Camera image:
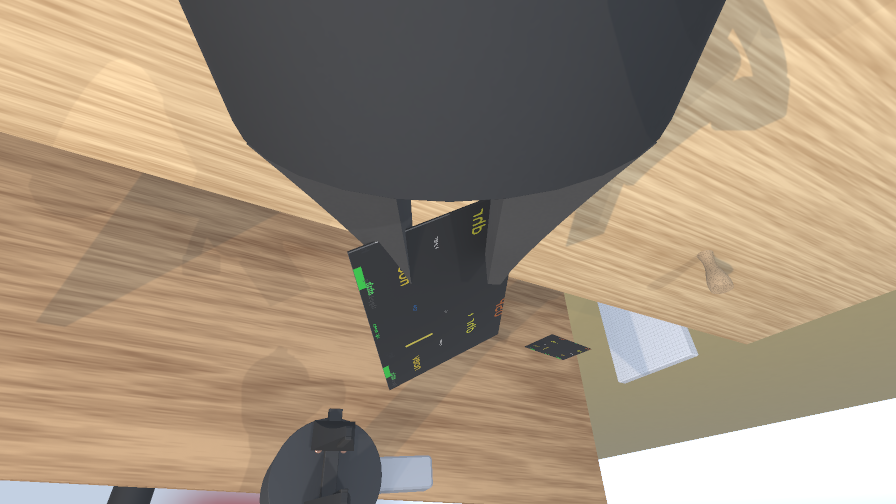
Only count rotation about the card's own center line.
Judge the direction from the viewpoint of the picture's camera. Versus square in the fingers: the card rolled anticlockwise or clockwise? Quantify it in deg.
Anticlockwise, 29 deg
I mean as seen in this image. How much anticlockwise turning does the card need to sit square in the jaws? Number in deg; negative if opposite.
-29
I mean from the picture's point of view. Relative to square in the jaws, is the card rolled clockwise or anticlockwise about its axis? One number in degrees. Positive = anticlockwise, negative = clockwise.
29
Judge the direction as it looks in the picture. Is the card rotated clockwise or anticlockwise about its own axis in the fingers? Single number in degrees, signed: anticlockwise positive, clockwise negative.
29
